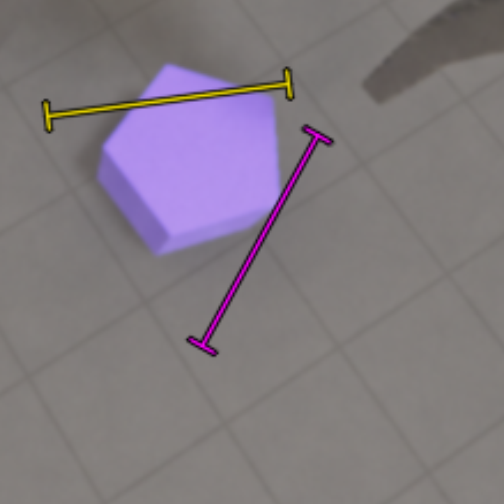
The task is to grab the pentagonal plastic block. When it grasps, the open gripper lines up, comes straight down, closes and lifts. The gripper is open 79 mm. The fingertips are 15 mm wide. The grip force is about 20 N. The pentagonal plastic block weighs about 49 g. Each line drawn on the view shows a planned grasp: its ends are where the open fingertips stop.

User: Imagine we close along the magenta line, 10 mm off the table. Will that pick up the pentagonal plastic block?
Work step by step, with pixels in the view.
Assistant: Open fingertips: (202, 346) and (317, 135)
Way in: clear.
The fingers overlap it by 20 mm from their tips.
They only catch its edge, so the first finger pushes it aside.
Answer: No
